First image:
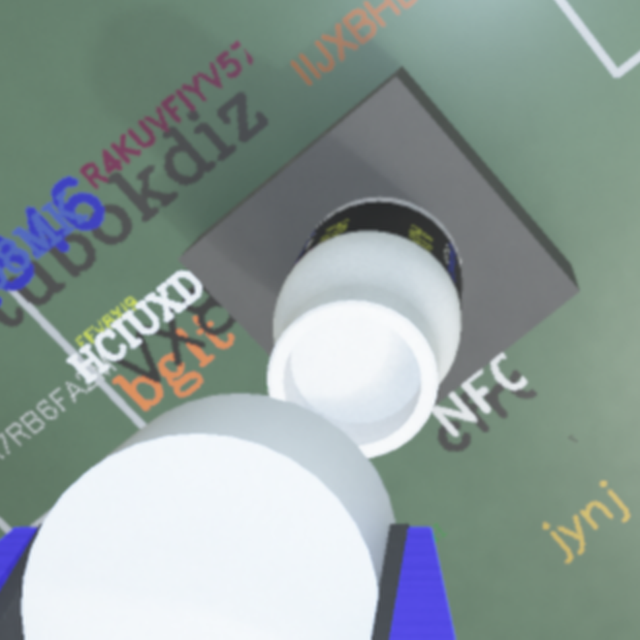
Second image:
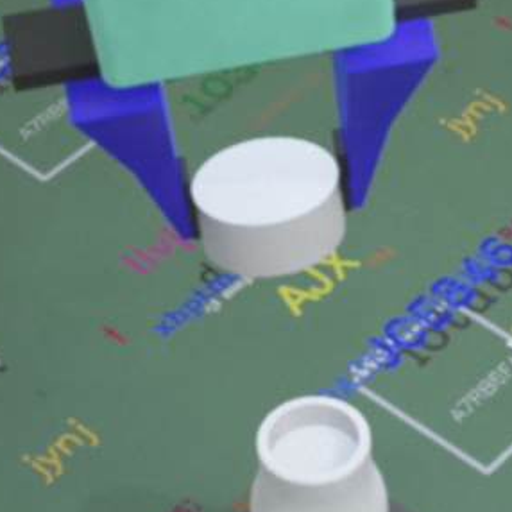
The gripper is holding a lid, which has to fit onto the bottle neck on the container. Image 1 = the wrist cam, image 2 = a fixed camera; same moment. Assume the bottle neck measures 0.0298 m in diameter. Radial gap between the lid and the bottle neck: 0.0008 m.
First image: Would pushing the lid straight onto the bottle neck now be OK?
No. Tilt the lid's rear end 6° to the right and 8° away from the viewer, pivoting on its leading end. Move the lid 7.4 mm to the right and 7.9 mm away from the viewer. Then push it straight on.
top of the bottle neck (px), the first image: (352, 382)
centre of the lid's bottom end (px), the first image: (242, 545)
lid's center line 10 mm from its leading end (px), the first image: (216, 585)
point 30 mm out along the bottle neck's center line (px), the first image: (330, 464)
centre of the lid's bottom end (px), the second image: (274, 233)
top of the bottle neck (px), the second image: (313, 438)
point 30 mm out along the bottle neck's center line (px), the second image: (307, 363)
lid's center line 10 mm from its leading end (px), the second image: (268, 199)
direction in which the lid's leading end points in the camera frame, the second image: [0.10, 0.70, 0.71]
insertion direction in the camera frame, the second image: [0.02, 0.59, 0.81]
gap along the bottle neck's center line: 67.2 mm
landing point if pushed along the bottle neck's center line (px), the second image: (290, 413)
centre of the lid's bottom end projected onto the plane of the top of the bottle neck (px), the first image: (324, 329)

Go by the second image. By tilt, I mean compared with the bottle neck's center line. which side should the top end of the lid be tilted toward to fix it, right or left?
right
